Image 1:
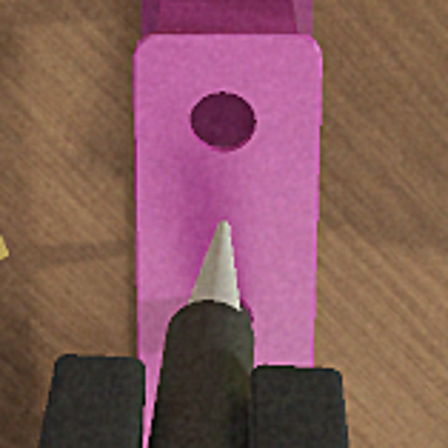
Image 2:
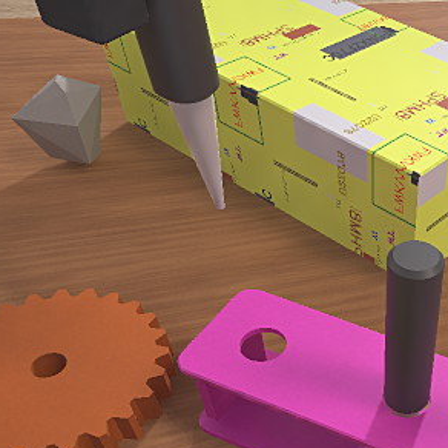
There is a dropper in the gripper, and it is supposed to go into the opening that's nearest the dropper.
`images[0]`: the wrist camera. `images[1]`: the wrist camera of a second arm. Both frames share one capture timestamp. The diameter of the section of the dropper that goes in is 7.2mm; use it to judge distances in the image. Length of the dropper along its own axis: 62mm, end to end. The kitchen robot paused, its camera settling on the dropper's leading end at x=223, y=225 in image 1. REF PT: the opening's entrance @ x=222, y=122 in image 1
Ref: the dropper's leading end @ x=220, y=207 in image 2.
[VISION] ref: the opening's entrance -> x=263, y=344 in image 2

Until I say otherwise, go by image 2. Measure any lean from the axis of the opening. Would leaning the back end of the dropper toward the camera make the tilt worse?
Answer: Yes
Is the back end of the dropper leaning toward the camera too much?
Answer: Yes
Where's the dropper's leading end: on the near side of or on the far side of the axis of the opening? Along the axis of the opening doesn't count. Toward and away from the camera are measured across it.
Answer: far side
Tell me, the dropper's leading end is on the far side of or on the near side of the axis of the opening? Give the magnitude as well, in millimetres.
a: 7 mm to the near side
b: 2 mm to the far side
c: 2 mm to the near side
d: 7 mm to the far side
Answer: b
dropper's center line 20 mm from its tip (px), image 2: x=192, y=104
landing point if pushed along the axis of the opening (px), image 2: x=249, y=339
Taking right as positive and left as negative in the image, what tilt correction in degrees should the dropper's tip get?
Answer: -2.3°
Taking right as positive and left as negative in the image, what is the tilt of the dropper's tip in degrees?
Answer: 2.3°
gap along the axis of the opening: 35 mm
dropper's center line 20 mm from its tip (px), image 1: x=212, y=320
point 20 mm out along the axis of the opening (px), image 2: x=249, y=276
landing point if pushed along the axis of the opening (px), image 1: x=222, y=101
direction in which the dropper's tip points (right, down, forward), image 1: [0.08, -0.29, 0.95]
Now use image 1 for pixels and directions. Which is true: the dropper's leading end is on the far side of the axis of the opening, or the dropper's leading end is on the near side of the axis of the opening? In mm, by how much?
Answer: 3 mm to the near side
